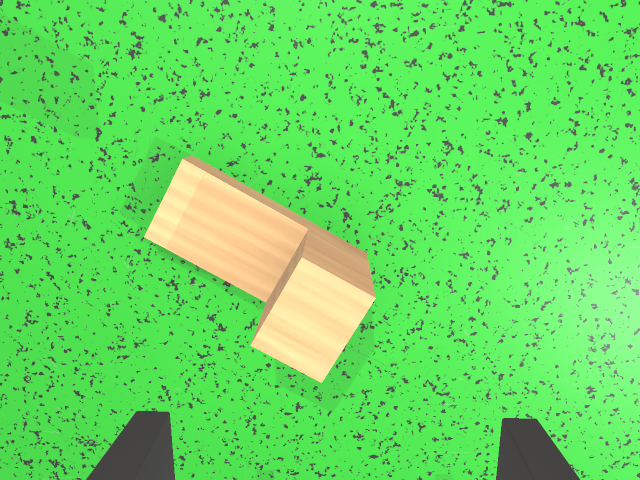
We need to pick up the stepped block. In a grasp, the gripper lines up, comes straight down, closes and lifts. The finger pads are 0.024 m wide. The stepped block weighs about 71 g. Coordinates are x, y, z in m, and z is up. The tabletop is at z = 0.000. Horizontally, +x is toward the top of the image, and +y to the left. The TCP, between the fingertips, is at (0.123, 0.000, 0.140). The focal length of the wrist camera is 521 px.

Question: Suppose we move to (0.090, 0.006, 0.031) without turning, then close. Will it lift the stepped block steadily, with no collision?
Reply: No.

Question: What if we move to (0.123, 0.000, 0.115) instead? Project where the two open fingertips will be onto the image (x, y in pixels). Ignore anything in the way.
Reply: (200, 398) and (470, 403)

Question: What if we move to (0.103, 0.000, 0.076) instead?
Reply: (231, 389) and (438, 393)
